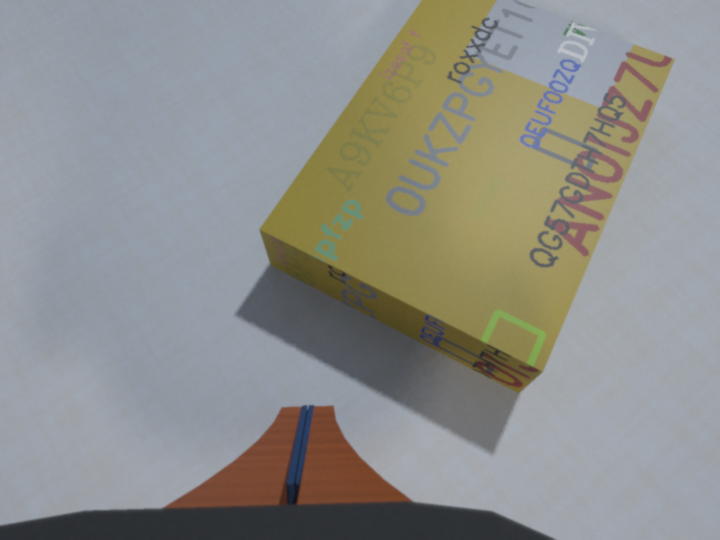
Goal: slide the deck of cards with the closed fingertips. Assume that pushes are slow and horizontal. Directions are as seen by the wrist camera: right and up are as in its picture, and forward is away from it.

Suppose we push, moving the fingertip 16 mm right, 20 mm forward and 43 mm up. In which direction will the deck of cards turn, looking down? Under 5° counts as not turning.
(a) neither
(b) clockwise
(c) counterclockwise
b
